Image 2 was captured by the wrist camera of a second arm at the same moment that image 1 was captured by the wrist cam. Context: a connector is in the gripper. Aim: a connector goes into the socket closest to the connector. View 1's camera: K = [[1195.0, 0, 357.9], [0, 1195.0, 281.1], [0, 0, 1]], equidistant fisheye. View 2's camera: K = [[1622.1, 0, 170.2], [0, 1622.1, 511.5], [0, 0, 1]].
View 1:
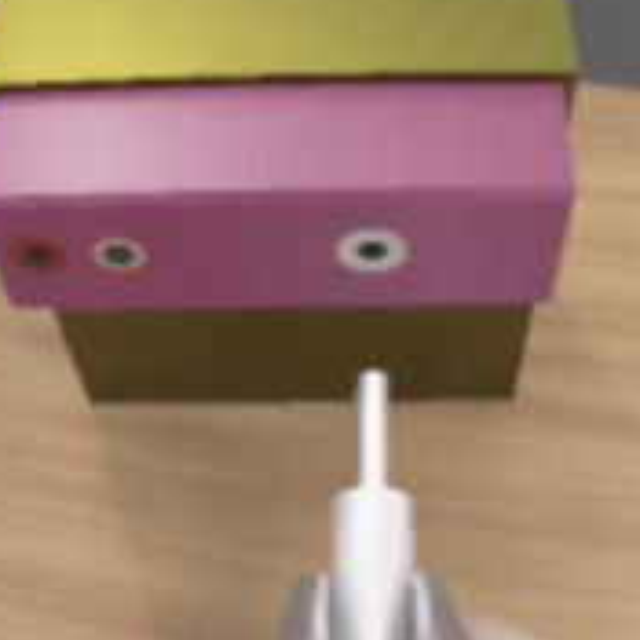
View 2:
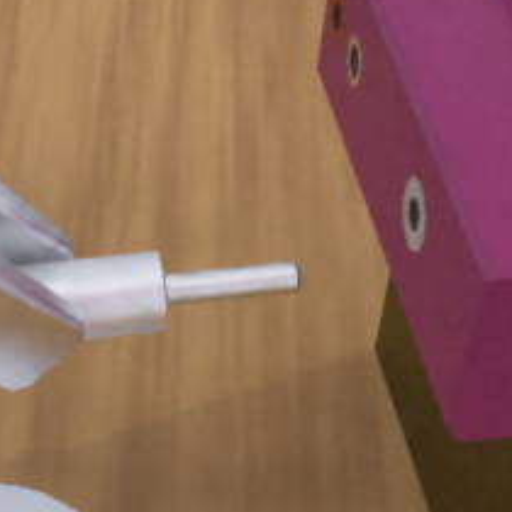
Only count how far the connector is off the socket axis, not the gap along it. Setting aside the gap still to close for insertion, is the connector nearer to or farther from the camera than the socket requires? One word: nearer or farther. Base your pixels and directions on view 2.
farther
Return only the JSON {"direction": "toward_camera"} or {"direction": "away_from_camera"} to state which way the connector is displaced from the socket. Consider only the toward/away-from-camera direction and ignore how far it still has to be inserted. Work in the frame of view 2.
{"direction": "away_from_camera"}
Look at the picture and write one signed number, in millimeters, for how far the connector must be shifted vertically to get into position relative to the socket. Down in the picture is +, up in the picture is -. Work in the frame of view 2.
-7.1 mm
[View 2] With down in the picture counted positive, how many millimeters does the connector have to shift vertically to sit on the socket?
-7.1 mm
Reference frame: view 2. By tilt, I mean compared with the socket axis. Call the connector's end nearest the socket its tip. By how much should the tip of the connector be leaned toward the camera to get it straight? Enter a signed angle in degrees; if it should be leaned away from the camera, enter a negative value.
-4°
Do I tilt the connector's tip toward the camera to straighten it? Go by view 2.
No.
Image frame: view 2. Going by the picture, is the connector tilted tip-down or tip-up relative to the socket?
tip-up
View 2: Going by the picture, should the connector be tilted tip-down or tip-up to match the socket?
tip-down
